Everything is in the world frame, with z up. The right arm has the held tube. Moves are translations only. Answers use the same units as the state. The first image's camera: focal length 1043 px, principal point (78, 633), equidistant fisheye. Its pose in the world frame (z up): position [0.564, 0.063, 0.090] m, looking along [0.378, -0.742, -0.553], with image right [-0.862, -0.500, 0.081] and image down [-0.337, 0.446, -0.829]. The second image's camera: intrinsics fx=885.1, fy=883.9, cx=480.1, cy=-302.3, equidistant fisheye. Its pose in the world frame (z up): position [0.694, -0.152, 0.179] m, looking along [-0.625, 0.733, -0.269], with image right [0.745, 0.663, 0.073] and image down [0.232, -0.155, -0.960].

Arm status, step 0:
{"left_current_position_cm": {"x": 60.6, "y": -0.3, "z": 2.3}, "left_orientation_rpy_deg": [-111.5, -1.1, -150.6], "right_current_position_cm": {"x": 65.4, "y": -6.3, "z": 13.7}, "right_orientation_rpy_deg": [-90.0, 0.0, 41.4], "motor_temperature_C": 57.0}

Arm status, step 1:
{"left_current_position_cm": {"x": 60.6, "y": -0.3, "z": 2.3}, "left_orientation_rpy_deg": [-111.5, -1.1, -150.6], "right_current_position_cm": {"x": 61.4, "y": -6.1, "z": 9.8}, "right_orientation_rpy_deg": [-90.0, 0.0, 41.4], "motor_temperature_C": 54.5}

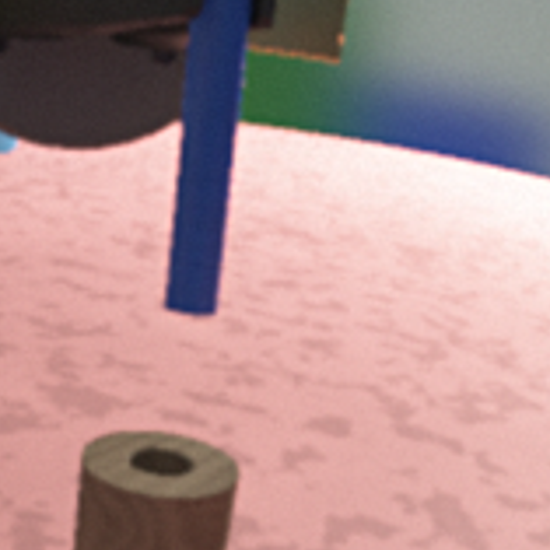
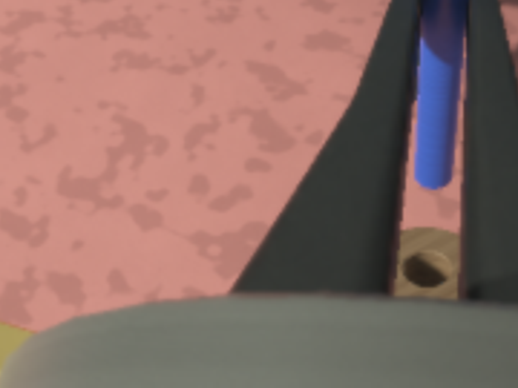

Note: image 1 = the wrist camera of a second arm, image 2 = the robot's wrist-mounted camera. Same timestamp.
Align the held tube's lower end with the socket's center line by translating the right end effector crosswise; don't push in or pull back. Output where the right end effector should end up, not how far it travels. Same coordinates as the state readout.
{"x": 61.7, "y": -6.4, "z": 9.8}

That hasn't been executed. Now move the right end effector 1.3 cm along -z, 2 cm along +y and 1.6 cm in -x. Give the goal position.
{"x": 59.8, "y": -4.1, "z": 8.5}
